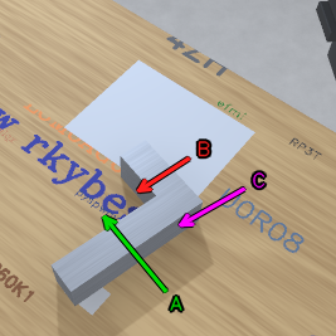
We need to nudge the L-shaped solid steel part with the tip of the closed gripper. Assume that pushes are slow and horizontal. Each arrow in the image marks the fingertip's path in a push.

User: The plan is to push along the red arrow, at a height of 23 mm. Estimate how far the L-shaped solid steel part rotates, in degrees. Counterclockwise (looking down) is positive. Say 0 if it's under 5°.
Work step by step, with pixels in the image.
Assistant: The push goes from [188, 158] to [139, 190].
In the image, it goes mostly left.
The center of mass is at [135, 223]. Projected to the push's height, it's at [135, 216].
The push's line passes above the center of mass.
Pushing left, above the center of mass, turns it counterclockwise.
Answer: 14
